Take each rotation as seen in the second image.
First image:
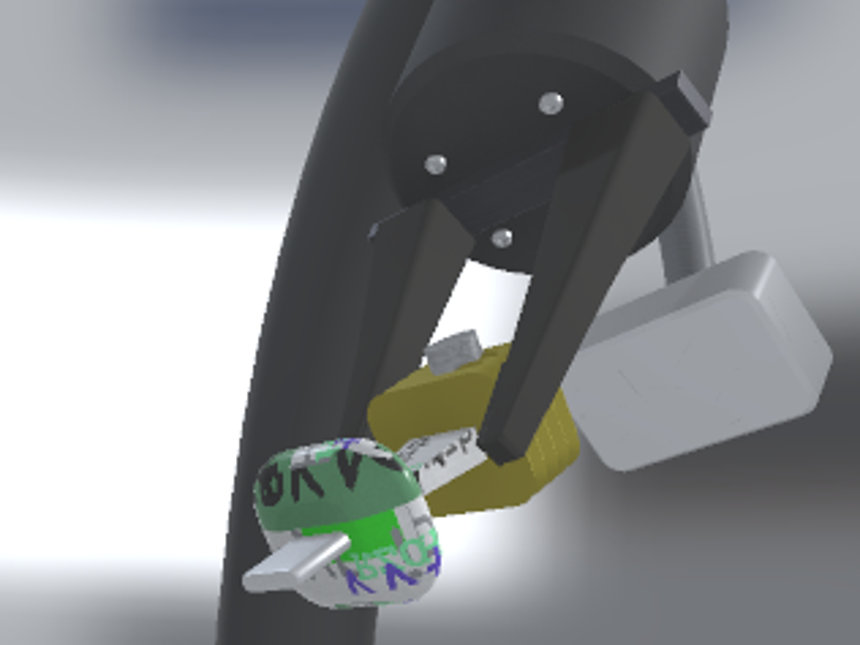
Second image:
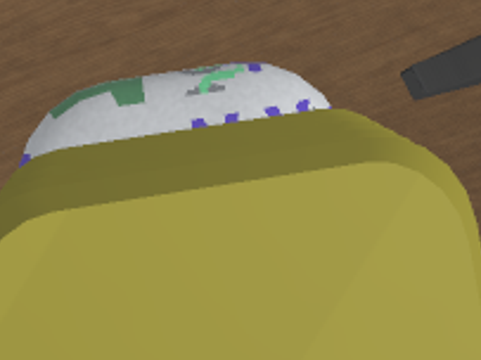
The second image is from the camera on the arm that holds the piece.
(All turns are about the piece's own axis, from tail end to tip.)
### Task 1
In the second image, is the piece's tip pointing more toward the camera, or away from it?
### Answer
Away

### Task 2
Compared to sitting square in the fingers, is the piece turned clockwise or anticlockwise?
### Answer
Anticlockwise

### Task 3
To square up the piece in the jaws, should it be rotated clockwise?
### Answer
Yes
